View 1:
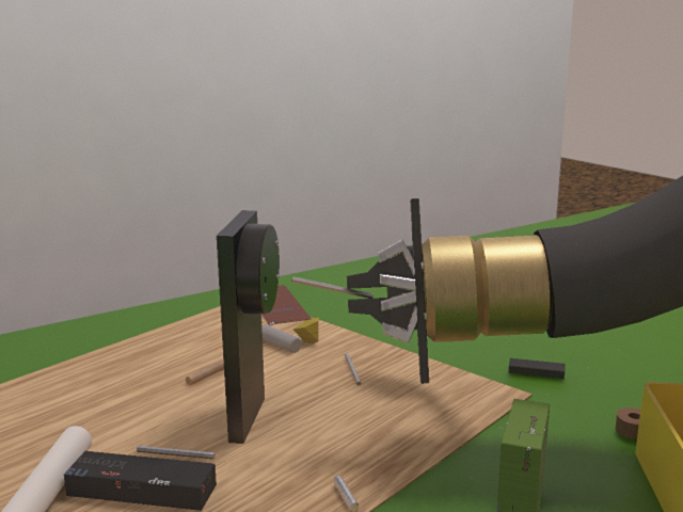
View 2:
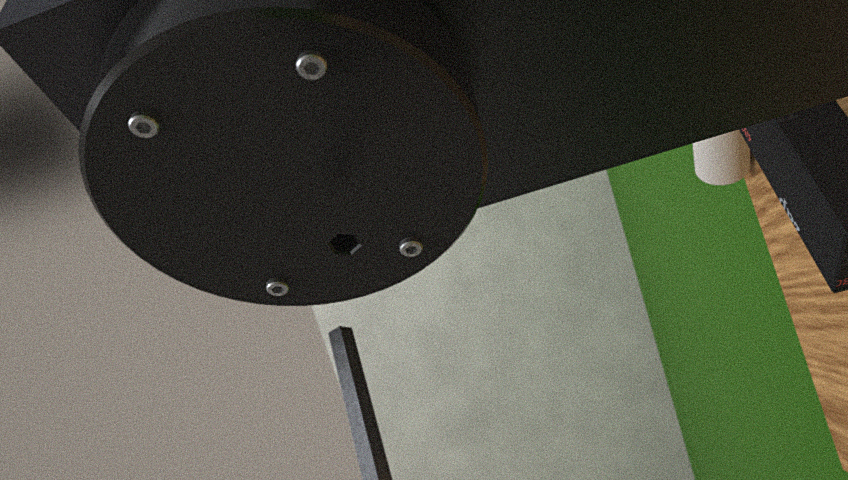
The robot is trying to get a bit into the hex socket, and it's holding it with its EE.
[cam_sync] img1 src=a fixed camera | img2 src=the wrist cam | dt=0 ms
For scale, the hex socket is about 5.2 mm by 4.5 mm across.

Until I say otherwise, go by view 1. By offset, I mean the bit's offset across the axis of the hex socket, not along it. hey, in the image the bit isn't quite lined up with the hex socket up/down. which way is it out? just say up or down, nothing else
up

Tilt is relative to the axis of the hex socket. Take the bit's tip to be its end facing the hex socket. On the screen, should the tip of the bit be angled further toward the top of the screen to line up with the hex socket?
No

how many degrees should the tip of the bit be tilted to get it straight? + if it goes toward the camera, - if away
-4°
